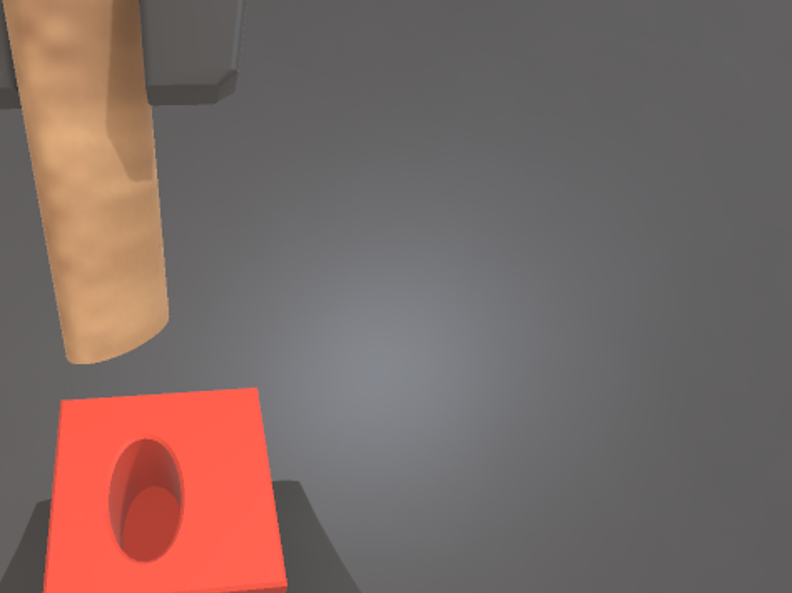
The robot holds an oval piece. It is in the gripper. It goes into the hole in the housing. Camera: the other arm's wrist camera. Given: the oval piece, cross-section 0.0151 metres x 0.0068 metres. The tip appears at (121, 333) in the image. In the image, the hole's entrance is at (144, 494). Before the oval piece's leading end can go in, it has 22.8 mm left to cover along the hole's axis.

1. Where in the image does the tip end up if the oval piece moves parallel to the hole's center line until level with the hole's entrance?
(145, 456)
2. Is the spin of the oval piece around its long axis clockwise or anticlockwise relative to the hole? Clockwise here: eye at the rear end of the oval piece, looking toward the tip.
clockwise
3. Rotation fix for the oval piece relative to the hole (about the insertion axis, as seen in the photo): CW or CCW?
CCW
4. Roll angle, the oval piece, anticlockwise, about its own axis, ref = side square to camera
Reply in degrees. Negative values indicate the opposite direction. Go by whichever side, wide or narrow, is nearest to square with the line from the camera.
-35
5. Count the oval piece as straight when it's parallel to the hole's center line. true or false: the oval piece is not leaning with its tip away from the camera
true
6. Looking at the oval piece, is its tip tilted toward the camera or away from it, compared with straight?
toward
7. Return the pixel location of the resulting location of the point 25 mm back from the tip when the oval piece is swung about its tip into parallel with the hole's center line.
(68, 67)
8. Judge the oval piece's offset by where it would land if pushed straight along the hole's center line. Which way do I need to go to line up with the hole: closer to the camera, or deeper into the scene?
Closer to the camera.
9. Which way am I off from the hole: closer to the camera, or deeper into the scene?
Deeper into the scene.
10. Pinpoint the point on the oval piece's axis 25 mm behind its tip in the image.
(83, 35)
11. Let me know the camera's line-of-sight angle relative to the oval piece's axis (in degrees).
69 degrees
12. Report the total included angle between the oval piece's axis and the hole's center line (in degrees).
24 degrees
